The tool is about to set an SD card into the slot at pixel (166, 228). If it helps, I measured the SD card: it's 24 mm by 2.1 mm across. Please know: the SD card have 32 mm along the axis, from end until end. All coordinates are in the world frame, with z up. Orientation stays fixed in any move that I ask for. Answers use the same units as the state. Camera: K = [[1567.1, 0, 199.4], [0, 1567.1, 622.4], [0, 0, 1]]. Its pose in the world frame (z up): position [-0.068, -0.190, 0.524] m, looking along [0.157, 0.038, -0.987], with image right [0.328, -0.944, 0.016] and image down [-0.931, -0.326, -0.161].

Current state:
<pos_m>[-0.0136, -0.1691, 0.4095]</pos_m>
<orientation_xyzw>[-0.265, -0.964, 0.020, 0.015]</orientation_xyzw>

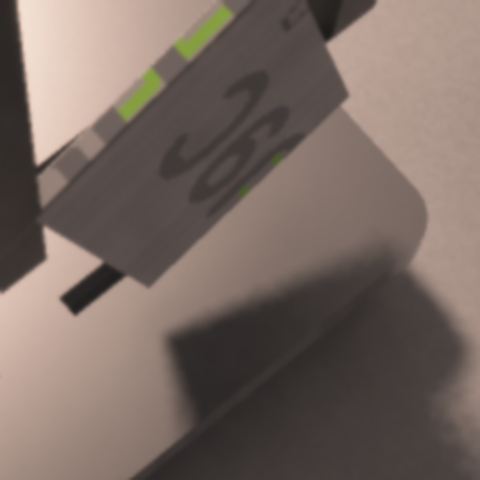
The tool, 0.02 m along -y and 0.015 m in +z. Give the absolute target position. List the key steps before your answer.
Now at [-0.0136, -0.1691, 0.4095]
Move by [0.0000, -0.0200, 0.0150]
x: -0.0136 + 0.0000 = -0.0136
y: -0.1691 - 0.0200 = -0.1891
z: 0.4095 + 0.0150 = 0.4245
Final answer: [-0.0136, -0.1891, 0.4245]
